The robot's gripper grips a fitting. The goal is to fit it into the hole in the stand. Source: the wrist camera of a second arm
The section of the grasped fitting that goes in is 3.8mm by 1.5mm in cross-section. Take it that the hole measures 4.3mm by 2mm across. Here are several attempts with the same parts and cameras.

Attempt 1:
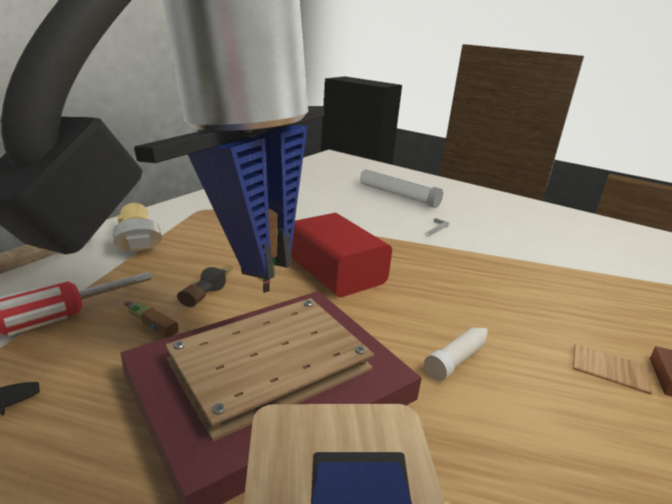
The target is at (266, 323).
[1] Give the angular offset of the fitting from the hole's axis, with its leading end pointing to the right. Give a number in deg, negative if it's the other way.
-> 0
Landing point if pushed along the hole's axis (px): (266, 322)

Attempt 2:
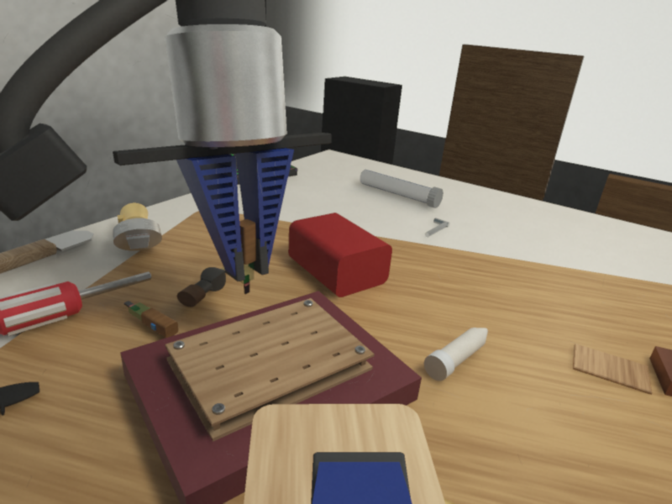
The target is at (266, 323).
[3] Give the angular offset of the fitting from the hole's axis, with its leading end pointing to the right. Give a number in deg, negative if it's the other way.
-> 0
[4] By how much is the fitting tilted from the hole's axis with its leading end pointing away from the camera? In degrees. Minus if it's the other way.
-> 0
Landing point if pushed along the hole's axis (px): (247, 298)

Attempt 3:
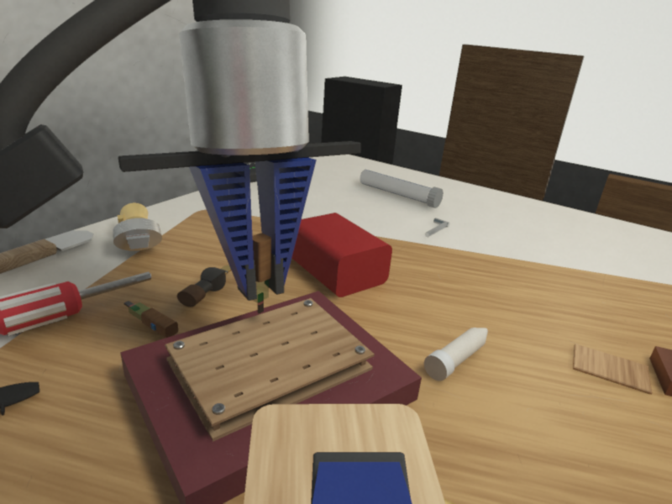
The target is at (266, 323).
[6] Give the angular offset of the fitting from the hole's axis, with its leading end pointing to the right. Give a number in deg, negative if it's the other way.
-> 0
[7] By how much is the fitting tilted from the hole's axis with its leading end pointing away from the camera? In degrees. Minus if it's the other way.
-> 0
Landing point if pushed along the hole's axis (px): (260, 322)
